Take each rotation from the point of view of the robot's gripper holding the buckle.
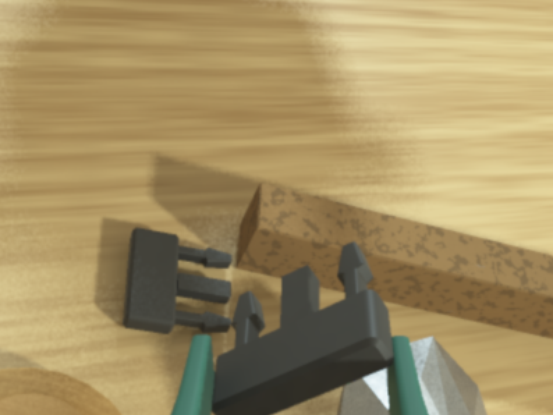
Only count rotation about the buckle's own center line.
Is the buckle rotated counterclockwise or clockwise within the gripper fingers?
counterclockwise
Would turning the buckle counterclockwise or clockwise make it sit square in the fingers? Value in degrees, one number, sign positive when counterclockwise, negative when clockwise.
-30
